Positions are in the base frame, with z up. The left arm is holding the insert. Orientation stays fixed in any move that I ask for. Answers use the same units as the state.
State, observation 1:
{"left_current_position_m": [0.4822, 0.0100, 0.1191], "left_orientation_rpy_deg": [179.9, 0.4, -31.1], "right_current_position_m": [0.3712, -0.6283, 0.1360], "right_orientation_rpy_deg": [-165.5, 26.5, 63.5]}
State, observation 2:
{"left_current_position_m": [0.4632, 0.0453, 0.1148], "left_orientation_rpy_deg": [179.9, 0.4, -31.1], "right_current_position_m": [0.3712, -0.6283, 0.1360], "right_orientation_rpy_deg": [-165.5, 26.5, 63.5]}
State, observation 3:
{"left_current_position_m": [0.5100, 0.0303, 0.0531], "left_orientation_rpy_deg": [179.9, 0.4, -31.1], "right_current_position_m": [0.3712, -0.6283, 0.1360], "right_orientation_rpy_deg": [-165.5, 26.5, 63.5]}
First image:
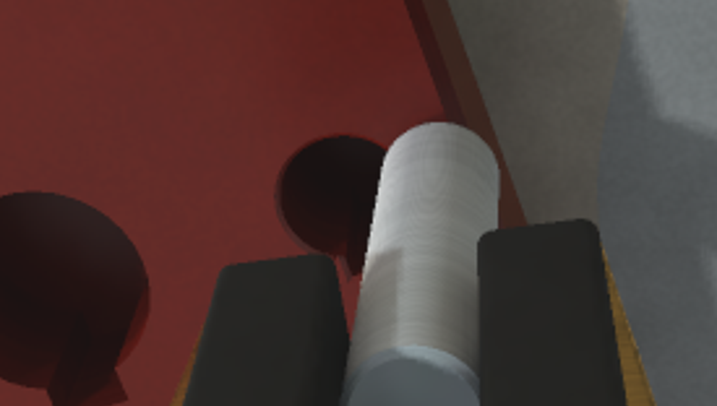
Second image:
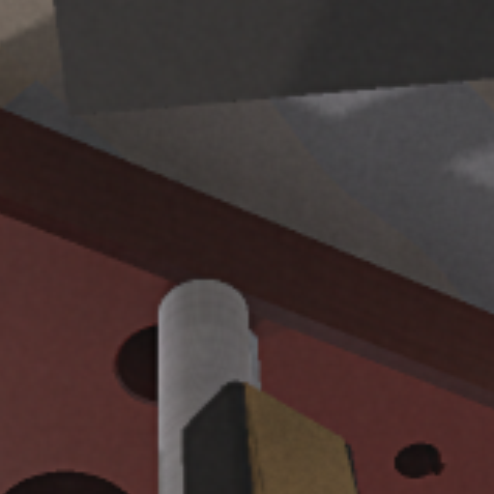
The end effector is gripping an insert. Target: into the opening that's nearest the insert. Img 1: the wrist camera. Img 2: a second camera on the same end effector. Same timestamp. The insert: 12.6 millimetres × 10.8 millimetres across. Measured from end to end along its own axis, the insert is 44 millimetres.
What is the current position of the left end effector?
[0.5100, 0.0303, 0.0531]
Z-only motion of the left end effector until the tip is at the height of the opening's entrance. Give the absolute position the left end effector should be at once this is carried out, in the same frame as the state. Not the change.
[0.5100, 0.0303, 0.0528]
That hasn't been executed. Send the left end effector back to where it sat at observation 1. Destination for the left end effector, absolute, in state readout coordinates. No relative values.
[0.4822, 0.0100, 0.1191]
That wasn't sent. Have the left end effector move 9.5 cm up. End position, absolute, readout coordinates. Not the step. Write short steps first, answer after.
Now at [0.5100, 0.0303, 0.0531]
Move by [0.0000, 0.0000, 0.0950]
x: 0.5100 + 0.0000 = 0.5100
y: 0.0303 + 0.0000 = 0.0303
z: 0.0531 + 0.0950 = 0.1481
Final answer: [0.5100, 0.0303, 0.1481]
